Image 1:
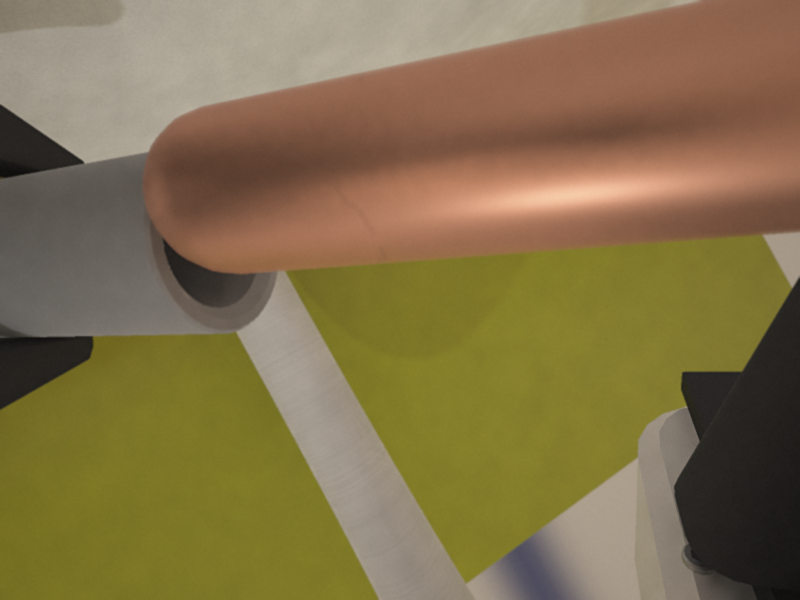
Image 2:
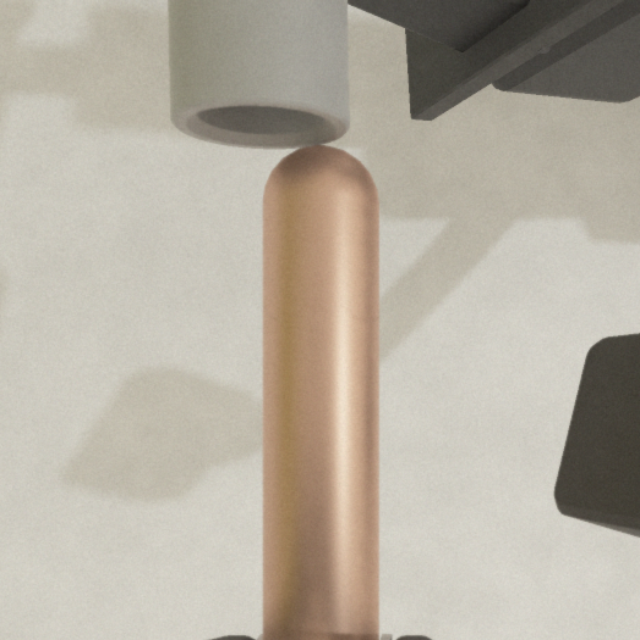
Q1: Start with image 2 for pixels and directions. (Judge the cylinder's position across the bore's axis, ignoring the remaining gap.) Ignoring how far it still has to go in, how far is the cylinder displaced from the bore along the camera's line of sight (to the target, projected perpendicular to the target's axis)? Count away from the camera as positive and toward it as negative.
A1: +5.6 mm
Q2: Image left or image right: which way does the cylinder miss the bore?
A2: Image right
